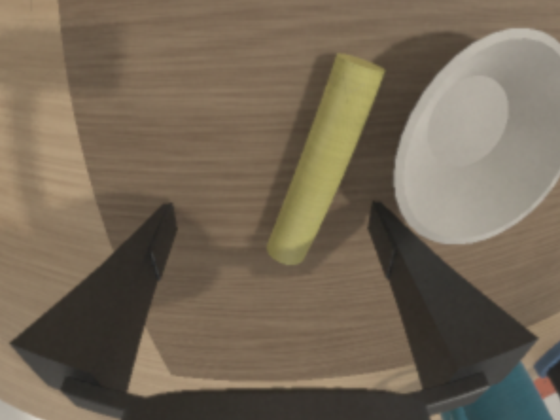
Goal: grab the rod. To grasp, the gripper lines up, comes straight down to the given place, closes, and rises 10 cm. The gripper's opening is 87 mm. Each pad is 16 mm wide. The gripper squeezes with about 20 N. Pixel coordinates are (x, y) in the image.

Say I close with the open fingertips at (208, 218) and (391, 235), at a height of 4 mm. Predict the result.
It's held firmly, and lifts cleanly.
